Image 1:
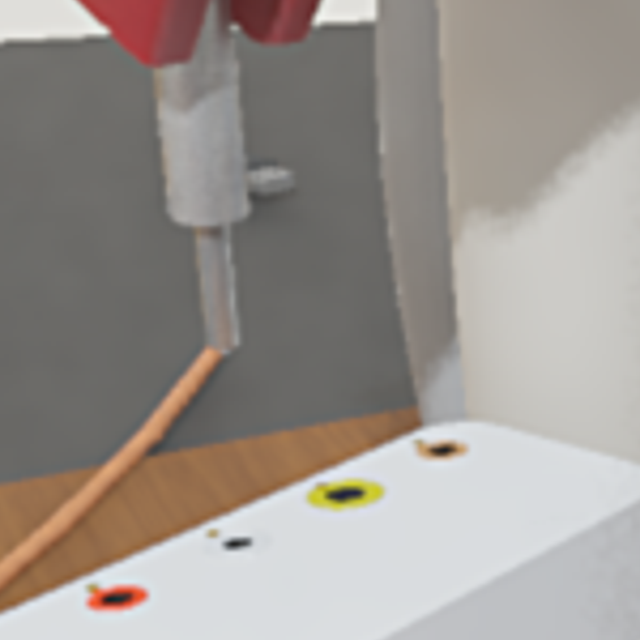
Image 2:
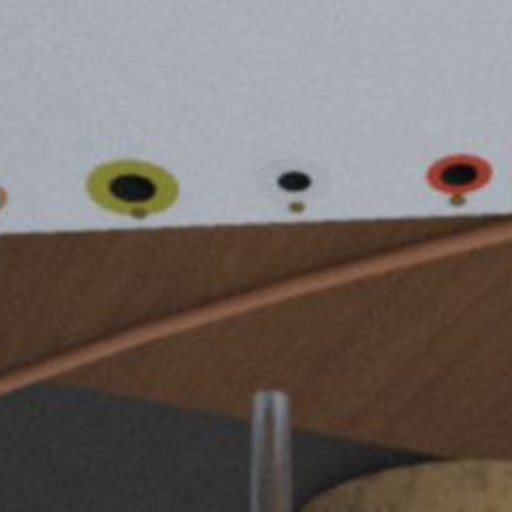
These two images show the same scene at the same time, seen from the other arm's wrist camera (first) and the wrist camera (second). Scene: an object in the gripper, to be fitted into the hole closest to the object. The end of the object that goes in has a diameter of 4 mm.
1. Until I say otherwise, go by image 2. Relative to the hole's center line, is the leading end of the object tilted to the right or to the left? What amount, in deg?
Left, 1°
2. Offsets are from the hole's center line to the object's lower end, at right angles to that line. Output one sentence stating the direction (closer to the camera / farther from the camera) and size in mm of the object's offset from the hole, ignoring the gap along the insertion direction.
The object is 1.2 mm farther from the camera.
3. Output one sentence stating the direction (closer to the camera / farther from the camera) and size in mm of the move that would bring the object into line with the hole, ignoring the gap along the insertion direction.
Move it 1.2 mm closer to the camera.
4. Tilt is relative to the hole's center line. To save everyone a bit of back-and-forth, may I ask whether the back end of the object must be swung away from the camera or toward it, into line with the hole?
Away
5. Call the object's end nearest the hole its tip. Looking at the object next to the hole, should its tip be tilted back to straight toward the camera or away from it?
Its tip should be tilted back toward the camera.
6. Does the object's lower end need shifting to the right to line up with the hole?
Yes
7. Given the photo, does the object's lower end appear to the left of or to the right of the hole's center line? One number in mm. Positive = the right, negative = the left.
-2.7
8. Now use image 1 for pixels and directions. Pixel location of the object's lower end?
[223, 347]
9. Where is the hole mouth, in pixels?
[237, 543]
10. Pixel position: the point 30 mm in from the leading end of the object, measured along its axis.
[200, 117]
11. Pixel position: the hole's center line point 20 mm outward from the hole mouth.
[218, 403]
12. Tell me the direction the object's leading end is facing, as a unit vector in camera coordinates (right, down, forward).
[-0.03, 0.88, 0.48]
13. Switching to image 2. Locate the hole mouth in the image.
[294, 181]
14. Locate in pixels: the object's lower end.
[270, 396]
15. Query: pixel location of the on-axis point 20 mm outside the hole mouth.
[295, 332]
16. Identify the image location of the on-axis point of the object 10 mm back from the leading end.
[270, 489]
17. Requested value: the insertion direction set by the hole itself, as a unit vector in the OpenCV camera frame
[0.01, -0.70, 0.72]
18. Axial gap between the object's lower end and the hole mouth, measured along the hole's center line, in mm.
26.6 mm
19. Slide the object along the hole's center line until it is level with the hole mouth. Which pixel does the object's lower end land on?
[272, 187]
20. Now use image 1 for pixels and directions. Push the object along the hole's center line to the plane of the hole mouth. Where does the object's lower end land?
[248, 534]
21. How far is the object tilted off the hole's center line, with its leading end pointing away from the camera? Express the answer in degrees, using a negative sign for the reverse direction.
+4
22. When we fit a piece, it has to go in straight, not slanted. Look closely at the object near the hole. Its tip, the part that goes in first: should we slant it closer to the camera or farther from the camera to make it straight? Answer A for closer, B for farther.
A
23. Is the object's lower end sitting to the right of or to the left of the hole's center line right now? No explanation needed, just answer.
Right
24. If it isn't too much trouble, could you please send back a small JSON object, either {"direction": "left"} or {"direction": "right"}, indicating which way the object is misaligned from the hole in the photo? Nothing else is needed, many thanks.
{"direction": "right"}
